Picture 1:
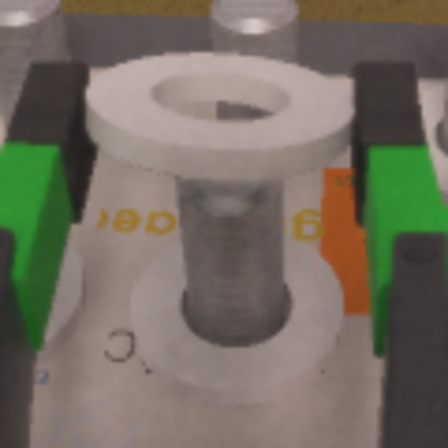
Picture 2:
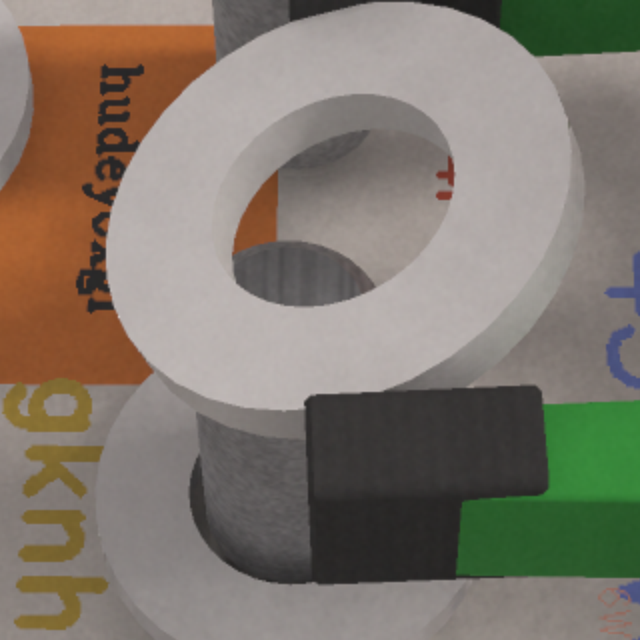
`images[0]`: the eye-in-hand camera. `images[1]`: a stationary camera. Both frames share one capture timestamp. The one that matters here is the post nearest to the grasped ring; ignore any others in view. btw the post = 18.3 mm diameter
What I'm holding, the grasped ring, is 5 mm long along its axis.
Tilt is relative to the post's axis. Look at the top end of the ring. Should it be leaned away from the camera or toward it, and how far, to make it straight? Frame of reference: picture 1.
Toward the camera, 18 degrees
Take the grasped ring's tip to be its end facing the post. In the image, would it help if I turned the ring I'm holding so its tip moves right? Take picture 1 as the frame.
Yes
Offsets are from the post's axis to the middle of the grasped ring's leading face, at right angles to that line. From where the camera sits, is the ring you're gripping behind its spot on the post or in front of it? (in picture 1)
In front
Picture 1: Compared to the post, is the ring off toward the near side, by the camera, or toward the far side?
Toward the near side, 5.6 mm.
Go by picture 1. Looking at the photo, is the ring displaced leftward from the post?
Yes
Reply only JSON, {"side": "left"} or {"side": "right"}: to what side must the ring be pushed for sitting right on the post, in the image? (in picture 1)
{"side": "right"}
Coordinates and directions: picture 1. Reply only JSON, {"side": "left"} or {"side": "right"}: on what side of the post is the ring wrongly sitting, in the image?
{"side": "left"}
